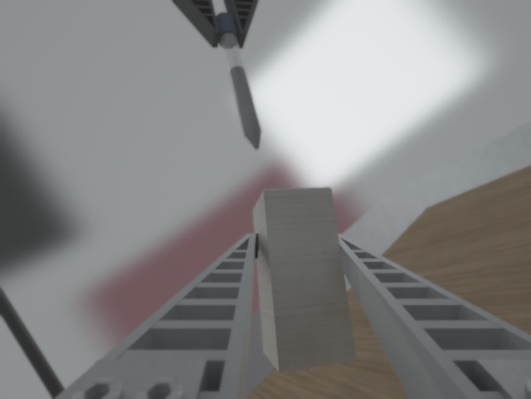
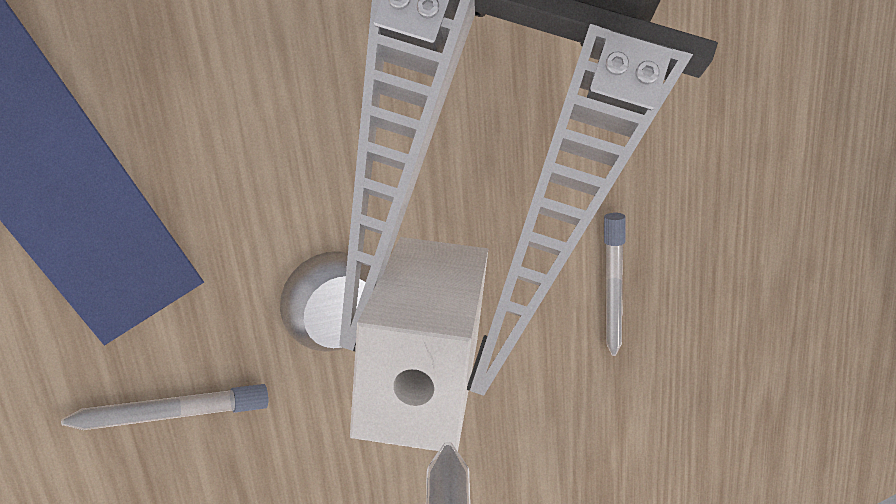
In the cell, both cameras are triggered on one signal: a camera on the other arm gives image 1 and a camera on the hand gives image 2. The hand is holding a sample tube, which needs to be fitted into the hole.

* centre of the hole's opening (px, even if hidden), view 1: (285, 198)
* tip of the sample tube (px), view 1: (257, 149)
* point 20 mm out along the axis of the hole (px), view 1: (281, 154)
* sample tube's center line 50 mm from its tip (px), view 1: (235, 65)
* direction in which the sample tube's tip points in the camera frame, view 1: [0.23, 0.90, -0.38]
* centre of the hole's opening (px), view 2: (413, 387)
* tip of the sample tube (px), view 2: (448, 445)
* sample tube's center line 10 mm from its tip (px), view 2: (448, 480)
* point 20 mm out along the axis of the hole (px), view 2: (399, 434)
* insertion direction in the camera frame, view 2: [0.11, -0.34, 0.93]
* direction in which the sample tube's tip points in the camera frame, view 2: [0.00, -0.49, 0.87]
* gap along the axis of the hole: 22.6 mm
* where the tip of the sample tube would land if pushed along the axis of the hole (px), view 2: (458, 391)
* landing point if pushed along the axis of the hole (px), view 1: (261, 198)

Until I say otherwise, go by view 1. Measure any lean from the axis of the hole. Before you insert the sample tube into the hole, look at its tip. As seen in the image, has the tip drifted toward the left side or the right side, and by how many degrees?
The right side, 8.9 degrees

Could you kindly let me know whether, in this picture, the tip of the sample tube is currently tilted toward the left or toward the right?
The tip is tilted toward the right.

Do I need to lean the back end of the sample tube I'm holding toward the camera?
Yes.

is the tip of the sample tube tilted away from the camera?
no

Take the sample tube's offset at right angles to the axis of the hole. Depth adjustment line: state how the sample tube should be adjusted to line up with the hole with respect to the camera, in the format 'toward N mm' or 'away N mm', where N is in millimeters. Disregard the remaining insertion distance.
away 2.9 mm

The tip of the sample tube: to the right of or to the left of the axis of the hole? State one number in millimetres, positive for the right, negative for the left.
-10.3

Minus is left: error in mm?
-10.3 mm
